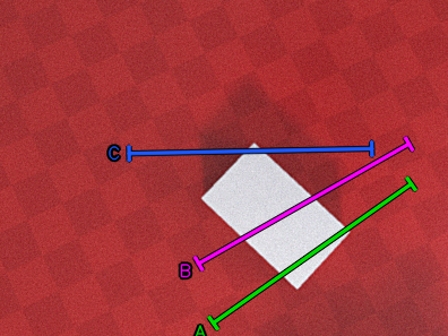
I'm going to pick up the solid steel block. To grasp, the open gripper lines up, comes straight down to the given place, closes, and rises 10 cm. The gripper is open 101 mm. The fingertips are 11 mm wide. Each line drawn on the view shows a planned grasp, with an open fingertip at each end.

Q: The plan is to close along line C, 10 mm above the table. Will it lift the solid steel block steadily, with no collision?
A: No.
